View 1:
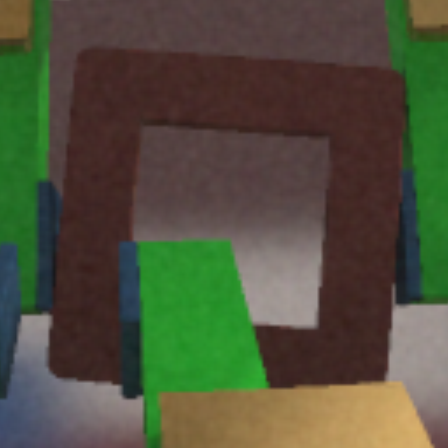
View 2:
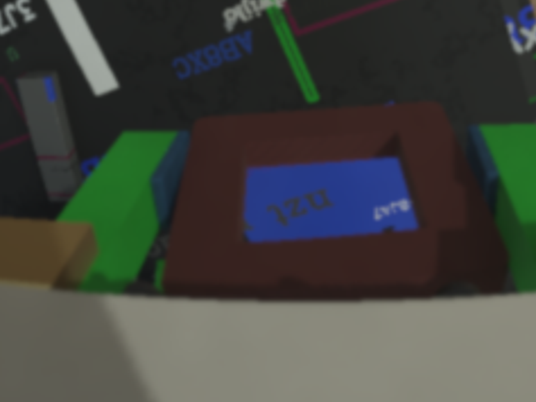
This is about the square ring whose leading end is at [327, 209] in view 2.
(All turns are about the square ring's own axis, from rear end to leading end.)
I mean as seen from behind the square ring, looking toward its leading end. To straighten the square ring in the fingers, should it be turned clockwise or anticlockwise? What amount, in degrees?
clockwise, 6 deg

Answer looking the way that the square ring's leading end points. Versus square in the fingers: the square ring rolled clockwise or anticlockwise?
anticlockwise

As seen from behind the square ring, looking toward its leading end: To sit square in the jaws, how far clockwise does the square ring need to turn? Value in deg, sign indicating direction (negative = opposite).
6
